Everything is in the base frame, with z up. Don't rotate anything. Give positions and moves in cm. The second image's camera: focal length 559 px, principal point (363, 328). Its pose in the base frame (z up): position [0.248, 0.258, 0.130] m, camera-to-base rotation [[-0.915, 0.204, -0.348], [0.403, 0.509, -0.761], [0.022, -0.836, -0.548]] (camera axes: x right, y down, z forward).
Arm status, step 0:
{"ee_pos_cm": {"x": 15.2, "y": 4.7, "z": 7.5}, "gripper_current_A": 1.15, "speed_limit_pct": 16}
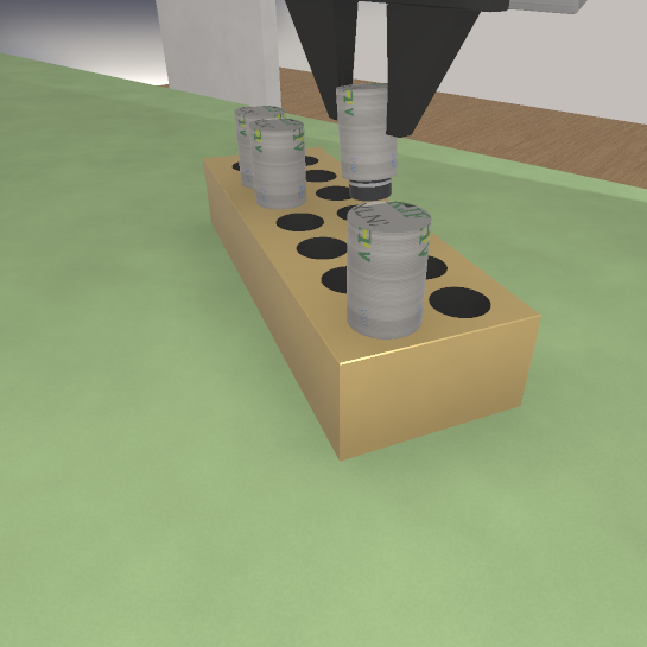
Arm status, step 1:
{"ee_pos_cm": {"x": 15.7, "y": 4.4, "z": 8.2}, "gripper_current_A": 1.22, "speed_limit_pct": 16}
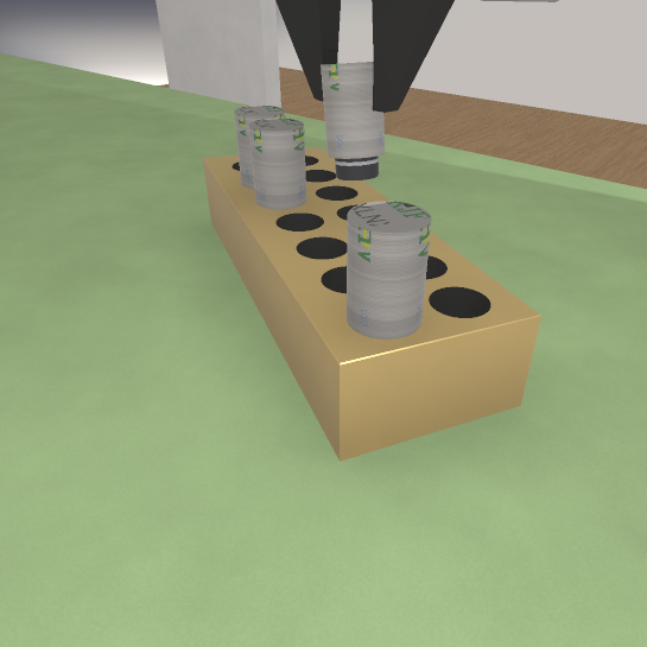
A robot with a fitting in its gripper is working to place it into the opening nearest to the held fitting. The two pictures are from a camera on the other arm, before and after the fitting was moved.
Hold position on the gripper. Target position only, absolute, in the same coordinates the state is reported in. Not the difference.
{"x": 15.7, "y": 4.4, "z": 8.2}

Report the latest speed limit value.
16%

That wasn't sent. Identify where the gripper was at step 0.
{"x": 15.2, "y": 4.7, "z": 7.5}
